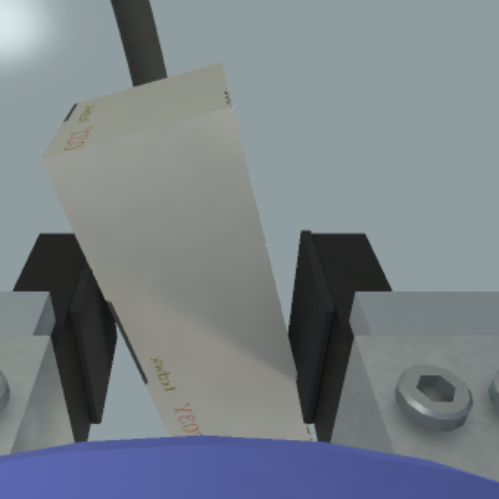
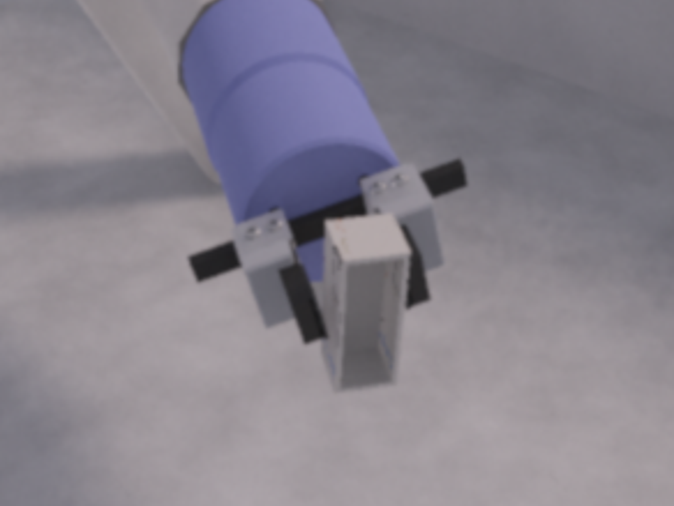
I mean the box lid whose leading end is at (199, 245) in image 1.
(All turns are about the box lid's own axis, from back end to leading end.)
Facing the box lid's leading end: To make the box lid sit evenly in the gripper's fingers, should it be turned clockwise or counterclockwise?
Counterclockwise
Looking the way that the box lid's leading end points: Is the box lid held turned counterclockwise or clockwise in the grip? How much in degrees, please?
15° counterclockwise
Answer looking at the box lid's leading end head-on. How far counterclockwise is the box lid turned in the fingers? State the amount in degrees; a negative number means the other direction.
-15
